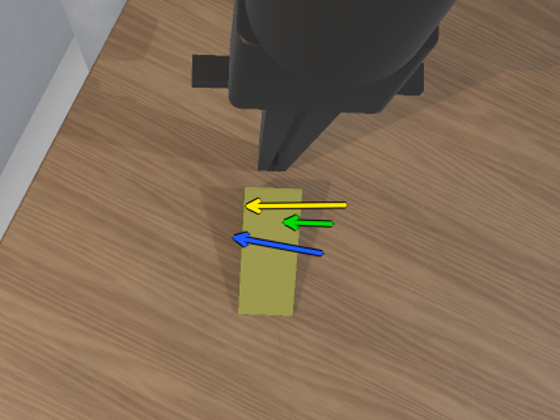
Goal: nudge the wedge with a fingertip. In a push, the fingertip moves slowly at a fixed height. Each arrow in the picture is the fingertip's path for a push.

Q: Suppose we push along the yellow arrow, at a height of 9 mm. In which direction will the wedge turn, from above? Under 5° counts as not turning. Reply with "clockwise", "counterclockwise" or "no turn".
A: counterclockwise
